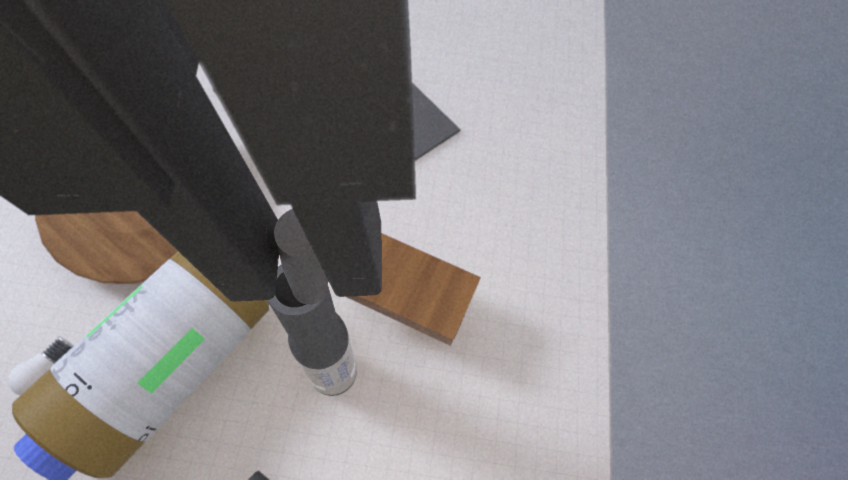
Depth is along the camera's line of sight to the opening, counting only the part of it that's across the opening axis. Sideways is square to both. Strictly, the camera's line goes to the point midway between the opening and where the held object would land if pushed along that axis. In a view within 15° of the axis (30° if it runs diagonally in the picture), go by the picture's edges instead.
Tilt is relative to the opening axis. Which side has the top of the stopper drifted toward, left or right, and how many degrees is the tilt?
Right, 5°
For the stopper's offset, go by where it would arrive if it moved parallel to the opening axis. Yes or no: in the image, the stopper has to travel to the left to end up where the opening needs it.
Yes
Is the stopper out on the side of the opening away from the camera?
No
